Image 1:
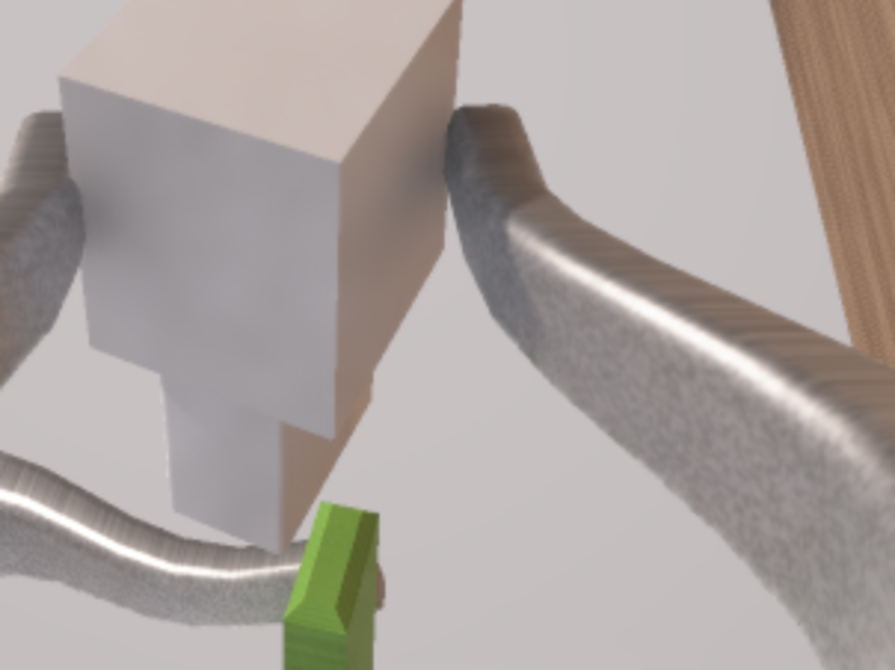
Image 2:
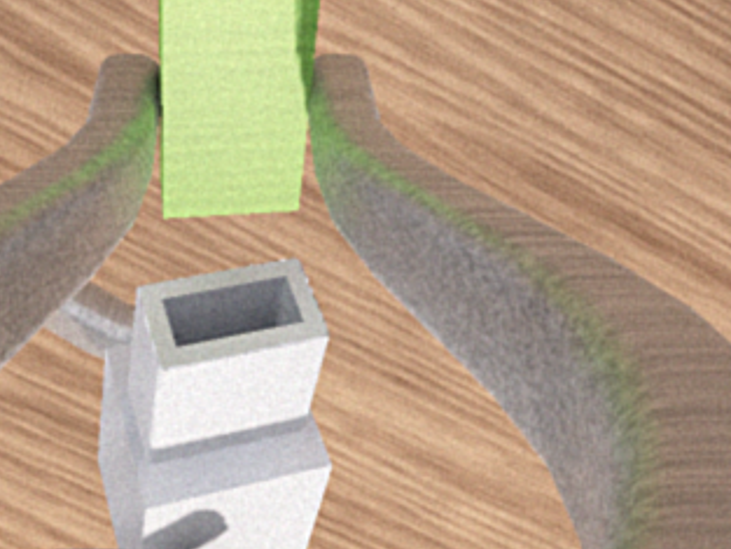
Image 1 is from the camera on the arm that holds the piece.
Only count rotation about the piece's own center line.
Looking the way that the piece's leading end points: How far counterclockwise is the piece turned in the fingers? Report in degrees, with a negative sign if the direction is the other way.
-27

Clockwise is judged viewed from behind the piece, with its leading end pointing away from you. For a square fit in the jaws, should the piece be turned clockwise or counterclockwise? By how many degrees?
counterclockwise, 27°

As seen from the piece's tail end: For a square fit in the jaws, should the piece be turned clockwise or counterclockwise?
counterclockwise

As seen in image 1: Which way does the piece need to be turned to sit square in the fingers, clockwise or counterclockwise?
counterclockwise
